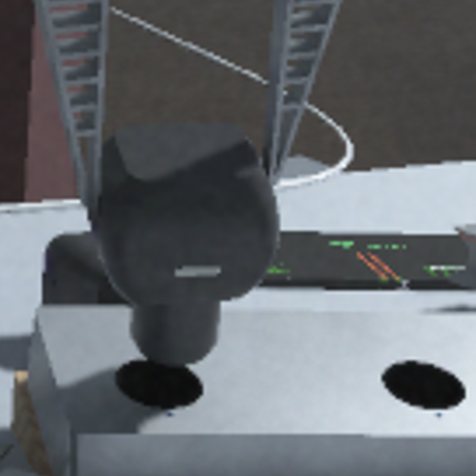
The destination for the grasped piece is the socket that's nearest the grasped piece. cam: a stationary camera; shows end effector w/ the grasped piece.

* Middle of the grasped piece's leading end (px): (173, 344)
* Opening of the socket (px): (159, 383)
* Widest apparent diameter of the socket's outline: 90 px
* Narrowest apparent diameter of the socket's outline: 49 px
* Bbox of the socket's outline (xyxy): [114, 358, 203, 408]
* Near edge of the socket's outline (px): (154, 407)
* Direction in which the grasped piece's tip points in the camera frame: [-0.10, 0.73, 0.67]
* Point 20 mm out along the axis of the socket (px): (168, 325)
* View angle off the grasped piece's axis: 56 degrees
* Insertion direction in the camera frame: [-0.19, 0.75, 0.64]
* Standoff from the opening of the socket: 11.1 mm
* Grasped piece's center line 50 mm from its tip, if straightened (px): (198, 192)
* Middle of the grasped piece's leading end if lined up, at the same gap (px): (164, 351)
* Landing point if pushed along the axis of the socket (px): (168, 375)

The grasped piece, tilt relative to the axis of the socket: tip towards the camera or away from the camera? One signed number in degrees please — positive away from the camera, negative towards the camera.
2

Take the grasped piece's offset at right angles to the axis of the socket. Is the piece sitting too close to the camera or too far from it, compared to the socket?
Too far

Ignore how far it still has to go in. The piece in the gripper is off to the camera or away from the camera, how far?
Away from the camera, 4.7 mm.

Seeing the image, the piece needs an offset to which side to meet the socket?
The left

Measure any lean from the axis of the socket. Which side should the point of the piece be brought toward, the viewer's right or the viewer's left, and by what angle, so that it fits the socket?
The viewer's left, 5°

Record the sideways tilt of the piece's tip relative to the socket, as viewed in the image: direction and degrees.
Right, 5°
